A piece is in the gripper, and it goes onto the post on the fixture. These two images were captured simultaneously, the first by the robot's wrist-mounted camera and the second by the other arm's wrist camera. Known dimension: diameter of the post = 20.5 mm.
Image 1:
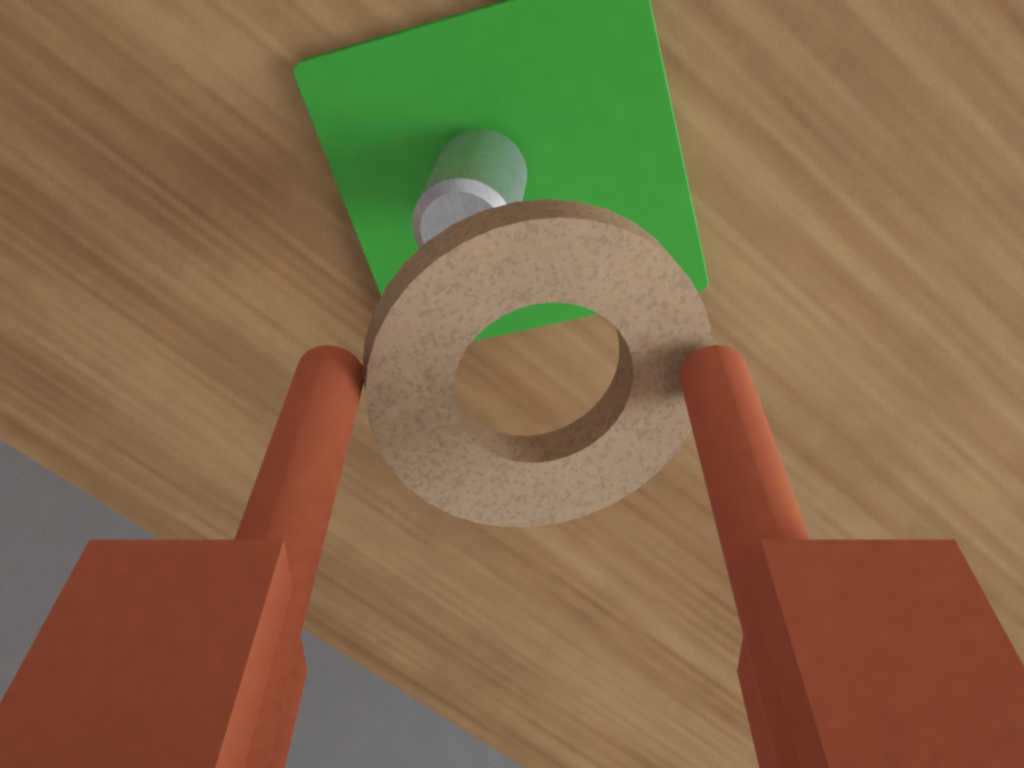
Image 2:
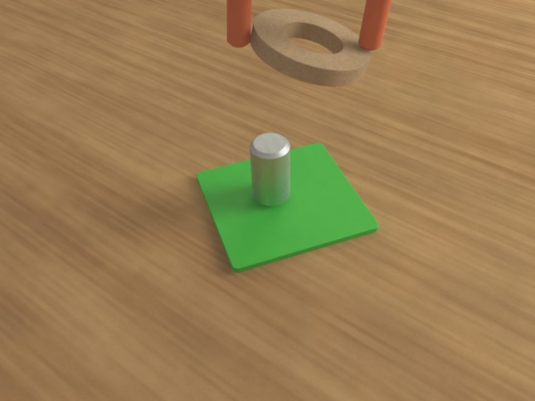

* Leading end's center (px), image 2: (307, 53)
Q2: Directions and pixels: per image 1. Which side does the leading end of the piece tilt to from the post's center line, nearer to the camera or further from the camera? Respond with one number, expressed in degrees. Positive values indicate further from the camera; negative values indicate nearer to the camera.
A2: 5
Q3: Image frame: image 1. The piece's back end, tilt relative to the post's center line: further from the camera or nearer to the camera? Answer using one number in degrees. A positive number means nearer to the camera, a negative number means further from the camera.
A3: 5
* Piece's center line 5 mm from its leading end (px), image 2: (311, 43)
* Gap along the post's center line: 48.5 mm
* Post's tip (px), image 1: (461, 231)
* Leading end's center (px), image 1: (533, 361)
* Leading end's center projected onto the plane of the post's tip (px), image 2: (305, 141)
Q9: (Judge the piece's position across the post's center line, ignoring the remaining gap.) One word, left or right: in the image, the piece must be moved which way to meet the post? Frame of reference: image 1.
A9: left
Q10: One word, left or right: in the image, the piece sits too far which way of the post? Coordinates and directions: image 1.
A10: right
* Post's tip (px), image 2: (269, 142)
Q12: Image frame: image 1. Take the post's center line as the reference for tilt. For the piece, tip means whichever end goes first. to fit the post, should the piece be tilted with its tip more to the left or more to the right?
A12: right
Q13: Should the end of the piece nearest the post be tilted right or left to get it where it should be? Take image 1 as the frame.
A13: right
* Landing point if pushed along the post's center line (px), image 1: (551, 238)
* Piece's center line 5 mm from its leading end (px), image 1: (540, 377)
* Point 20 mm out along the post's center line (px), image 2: (268, 109)
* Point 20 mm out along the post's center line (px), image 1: (446, 274)
